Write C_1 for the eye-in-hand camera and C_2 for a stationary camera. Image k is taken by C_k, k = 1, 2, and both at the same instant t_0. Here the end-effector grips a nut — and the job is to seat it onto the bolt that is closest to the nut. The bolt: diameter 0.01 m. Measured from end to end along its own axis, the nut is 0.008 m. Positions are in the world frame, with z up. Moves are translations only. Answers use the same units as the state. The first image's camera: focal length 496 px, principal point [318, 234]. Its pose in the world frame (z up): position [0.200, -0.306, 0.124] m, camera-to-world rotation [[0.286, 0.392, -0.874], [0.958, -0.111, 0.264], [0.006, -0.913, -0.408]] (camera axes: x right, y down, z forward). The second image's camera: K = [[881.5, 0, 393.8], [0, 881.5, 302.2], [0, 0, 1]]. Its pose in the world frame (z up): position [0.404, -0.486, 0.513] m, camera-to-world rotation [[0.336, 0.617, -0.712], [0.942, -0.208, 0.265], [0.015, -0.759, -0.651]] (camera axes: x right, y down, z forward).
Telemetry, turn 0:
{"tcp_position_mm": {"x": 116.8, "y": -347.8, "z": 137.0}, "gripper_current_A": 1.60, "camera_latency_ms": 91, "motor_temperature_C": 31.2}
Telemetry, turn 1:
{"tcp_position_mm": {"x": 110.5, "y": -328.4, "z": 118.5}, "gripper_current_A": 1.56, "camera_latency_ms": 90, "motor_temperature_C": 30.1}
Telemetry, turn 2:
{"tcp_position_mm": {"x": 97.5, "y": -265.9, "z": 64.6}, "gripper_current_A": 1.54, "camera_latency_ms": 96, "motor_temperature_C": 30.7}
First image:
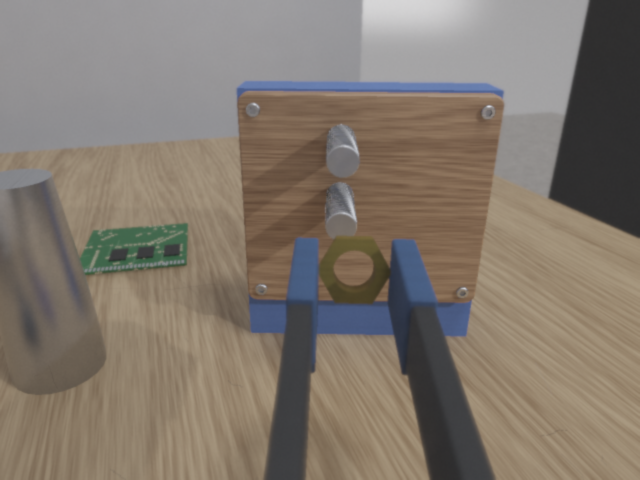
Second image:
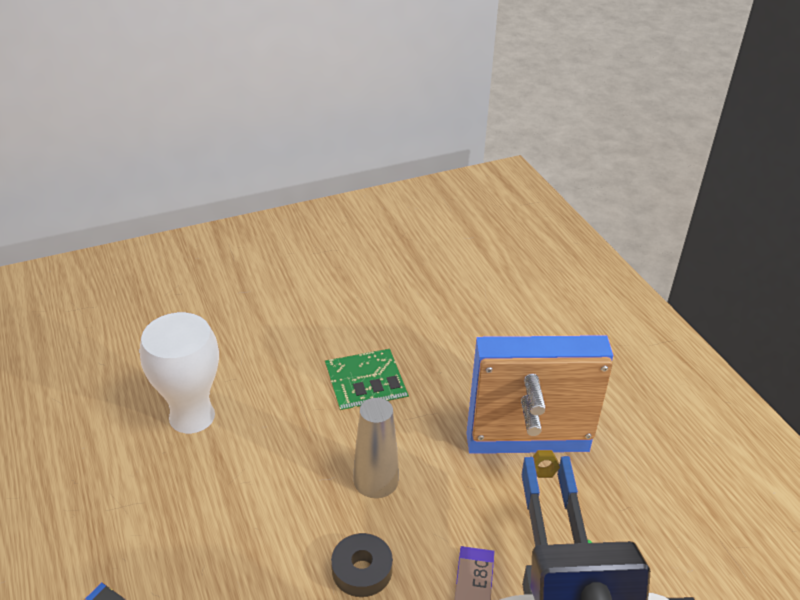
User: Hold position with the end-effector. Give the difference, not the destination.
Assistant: {"x": 0.0, "y": 0.0, "z": 0.0}
